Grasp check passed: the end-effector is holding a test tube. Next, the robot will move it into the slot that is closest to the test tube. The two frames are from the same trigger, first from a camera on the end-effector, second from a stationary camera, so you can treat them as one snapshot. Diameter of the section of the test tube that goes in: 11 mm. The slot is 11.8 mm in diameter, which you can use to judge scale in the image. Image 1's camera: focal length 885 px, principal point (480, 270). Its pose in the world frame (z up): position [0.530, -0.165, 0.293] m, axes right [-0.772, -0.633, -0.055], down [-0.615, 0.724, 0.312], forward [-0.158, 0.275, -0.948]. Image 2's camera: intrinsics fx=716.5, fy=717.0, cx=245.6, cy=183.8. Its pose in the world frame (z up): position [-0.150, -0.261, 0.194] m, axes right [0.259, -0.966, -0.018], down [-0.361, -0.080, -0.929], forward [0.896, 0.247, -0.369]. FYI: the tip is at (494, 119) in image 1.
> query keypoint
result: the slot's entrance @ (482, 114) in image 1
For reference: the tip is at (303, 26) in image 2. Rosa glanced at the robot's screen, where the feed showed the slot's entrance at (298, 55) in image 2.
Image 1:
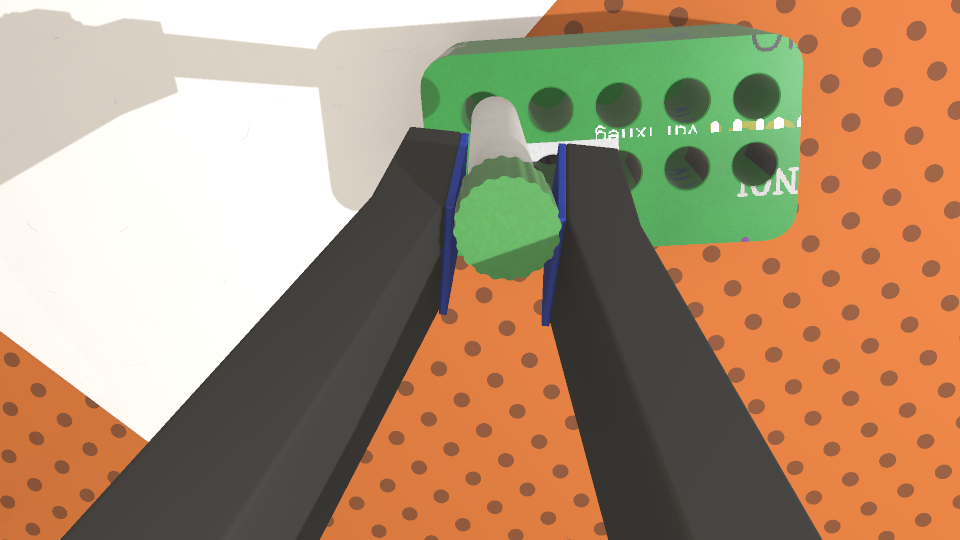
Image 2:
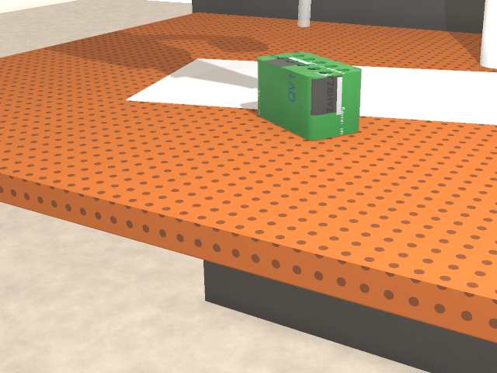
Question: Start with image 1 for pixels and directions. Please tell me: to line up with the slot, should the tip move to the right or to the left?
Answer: left

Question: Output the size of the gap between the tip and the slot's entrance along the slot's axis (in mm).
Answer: 28.3

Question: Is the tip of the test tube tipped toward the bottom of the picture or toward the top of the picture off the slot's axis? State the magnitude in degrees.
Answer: 1 degree down

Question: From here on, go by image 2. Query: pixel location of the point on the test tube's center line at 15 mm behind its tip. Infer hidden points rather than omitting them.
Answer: (304, 9)

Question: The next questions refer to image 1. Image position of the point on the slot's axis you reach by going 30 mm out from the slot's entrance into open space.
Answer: (476, 132)

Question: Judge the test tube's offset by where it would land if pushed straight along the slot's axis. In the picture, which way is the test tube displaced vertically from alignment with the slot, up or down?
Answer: Up

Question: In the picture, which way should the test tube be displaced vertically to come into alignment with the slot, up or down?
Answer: Down

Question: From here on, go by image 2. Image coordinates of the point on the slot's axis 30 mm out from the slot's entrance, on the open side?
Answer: (298, 23)

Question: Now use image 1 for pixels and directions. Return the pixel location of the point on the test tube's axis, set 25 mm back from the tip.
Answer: (496, 135)

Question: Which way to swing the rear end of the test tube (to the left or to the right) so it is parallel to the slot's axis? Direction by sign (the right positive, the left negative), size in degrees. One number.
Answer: -3

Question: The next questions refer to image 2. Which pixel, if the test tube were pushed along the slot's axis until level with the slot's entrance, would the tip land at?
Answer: (303, 56)

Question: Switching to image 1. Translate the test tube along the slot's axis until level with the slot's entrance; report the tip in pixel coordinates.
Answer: (498, 103)

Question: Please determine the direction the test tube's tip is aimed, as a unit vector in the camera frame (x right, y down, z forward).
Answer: [0.00, -0.30, 0.95]

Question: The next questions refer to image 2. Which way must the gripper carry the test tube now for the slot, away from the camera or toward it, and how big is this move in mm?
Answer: Away from the camera, 2.4 mm.

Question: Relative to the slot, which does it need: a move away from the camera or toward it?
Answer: away

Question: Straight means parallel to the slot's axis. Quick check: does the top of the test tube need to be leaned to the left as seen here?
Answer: Yes.

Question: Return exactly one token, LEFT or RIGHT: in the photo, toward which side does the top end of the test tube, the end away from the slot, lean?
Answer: RIGHT
